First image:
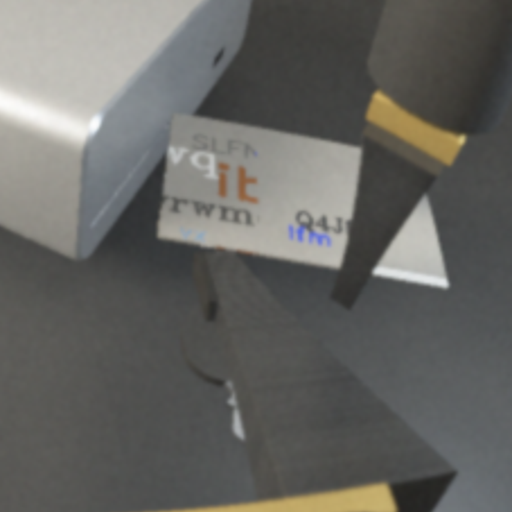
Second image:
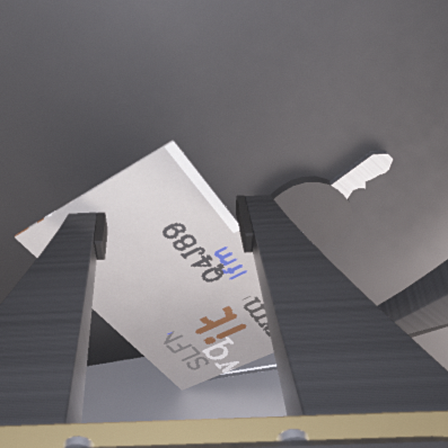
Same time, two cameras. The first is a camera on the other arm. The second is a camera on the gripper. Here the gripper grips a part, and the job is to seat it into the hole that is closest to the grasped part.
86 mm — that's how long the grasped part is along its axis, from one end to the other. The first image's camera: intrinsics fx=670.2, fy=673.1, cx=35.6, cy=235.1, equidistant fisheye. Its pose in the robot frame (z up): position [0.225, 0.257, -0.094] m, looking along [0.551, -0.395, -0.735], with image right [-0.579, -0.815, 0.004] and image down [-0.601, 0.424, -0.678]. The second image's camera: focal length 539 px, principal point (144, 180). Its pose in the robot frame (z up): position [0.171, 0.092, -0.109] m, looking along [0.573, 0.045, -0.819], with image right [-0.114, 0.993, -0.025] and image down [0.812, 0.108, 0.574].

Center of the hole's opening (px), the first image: (134, 168)
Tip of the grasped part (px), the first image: (165, 168)
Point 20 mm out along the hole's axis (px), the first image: (196, 193)
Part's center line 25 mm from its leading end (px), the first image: (248, 183)
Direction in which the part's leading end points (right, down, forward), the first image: [-0.98, -0.17, 0.13]
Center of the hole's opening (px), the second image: (257, 369)
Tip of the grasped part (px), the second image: (249, 361)
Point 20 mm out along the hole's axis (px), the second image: (247, 333)
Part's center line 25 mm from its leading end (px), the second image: (210, 320)
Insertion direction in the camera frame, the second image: [0.28, 0.79, 0.54]
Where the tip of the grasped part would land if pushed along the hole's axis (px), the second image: (253, 377)
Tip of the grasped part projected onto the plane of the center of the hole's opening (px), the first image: (138, 158)

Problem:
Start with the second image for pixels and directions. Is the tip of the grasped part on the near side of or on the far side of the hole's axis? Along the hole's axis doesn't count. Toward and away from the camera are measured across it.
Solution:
Near side

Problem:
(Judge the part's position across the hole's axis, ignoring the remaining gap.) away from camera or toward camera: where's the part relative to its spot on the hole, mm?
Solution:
toward camera, 2.6 mm

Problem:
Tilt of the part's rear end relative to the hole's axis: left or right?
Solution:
Left

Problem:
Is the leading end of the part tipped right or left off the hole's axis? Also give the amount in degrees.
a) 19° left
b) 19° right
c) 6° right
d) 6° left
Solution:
b

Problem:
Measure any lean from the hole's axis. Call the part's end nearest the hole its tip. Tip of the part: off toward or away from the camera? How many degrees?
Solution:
Toward, 3°

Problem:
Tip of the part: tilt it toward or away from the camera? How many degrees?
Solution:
Away, 3°

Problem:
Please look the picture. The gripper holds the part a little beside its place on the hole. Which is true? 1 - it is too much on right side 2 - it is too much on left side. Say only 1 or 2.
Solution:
2

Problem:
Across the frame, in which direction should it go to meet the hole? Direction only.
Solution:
right

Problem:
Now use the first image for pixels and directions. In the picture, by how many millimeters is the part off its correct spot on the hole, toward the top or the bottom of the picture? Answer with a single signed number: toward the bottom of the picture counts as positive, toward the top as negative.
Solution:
-3.3 mm

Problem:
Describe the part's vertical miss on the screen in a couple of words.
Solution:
Too far up

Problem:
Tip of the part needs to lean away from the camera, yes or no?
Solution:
Yes

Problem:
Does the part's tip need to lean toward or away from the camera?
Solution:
It needs to lean away from the camera.
